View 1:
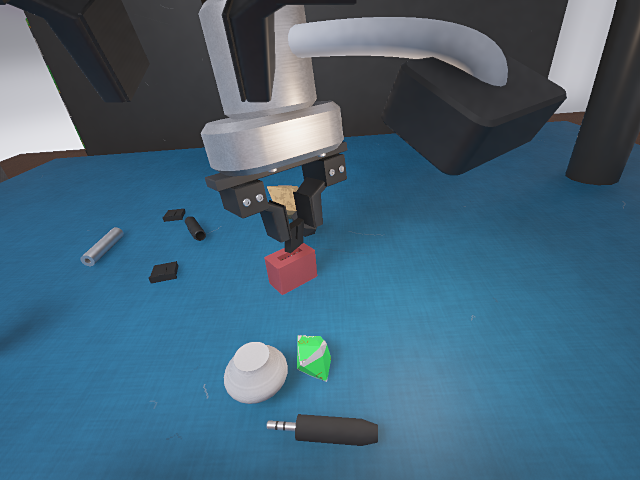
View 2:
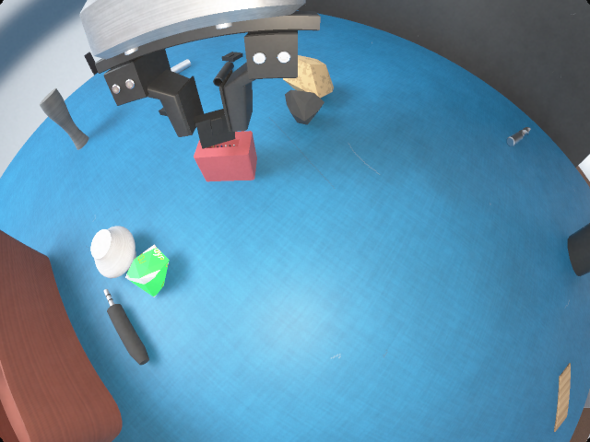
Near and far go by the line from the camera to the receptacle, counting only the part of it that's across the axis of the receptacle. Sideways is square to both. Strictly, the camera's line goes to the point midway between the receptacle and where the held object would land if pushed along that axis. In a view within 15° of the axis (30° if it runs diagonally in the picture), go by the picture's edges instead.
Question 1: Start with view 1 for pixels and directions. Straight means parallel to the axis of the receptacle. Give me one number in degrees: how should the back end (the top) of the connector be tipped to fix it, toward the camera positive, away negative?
+4°
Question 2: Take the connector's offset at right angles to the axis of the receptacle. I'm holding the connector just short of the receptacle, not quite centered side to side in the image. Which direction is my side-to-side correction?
Leftward.
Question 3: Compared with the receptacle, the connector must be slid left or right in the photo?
Left
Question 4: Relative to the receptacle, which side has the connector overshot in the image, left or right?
Right
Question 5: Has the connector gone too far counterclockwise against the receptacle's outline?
Yes
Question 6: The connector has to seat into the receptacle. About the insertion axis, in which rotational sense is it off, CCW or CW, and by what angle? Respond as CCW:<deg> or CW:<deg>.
CCW:27
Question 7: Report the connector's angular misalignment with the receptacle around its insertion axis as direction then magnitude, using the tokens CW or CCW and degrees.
CCW 27
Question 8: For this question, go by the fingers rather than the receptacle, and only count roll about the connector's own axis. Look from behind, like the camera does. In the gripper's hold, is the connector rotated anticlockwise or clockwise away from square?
It's rotated anticlockwise by 27 degrees.
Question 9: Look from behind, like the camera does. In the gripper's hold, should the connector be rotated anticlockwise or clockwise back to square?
It should be rotated clockwise by 27 degrees.
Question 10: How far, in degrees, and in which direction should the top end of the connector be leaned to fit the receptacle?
8° to the left
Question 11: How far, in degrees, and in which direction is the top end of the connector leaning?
8° to the right
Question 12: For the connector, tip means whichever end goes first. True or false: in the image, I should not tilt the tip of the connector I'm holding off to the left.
True
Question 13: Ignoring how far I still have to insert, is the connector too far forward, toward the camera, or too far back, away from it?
It's too far forward.
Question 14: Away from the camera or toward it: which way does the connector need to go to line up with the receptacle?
away
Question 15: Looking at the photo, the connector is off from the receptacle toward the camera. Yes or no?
Yes
